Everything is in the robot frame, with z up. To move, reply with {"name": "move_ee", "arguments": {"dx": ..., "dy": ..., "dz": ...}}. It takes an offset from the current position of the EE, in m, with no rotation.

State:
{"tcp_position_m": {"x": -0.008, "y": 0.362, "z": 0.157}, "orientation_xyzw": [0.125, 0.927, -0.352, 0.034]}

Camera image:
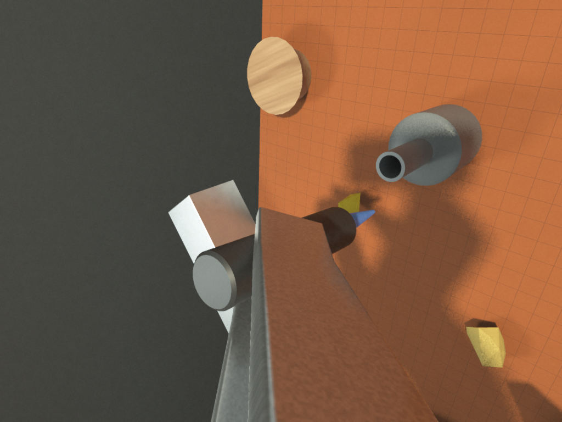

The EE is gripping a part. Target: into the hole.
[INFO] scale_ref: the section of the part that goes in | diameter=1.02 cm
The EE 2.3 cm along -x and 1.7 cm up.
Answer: {"name": "move_ee", "arguments": {"dx": -0.023, "dy": 0.000, "dz": 0.017}}

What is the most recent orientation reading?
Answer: [0.125, 0.927, -0.352, 0.034]

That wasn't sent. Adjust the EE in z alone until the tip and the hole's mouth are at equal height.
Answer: {"name": "move_ee", "arguments": {"dx": 0.000, "dy": 0.000, "dz": -0.007}}
